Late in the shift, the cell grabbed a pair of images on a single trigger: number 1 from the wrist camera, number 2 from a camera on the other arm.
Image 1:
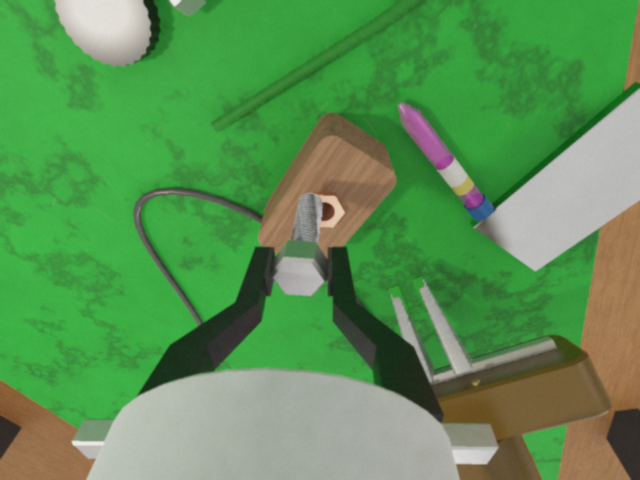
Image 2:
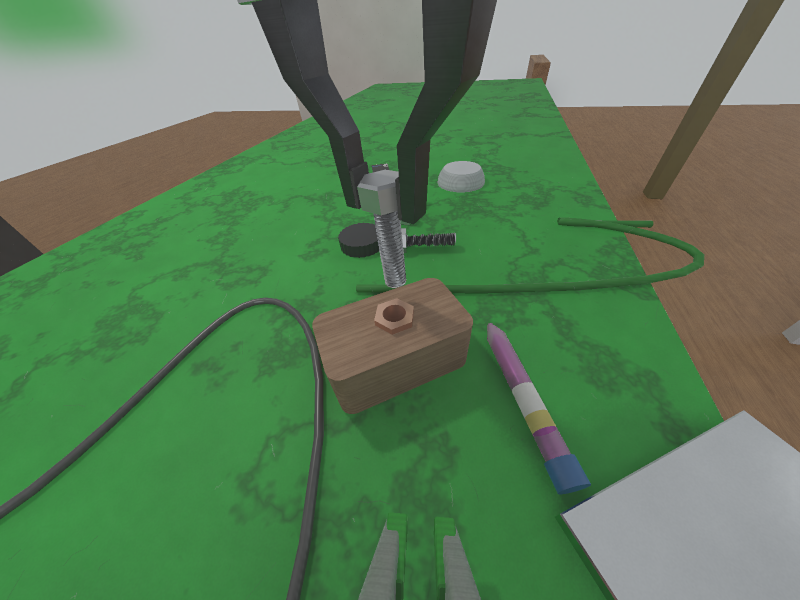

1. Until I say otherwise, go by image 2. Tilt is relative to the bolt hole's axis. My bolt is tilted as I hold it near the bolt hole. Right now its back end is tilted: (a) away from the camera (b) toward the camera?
a

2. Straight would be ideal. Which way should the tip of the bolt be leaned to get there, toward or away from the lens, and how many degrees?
Away from the lens, 1.6°

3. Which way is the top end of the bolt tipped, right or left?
It's tipped left.

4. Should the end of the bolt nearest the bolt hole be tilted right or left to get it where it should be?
left

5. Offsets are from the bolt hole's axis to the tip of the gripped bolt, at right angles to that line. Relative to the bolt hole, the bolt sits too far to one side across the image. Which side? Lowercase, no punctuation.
right

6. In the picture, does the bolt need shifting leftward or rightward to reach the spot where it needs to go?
It needs shifting leftward.

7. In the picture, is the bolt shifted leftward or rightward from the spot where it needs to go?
It's shifted rightward.

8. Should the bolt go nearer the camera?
Yes

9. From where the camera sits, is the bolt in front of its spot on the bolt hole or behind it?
behind

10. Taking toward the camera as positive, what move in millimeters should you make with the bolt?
13 mm
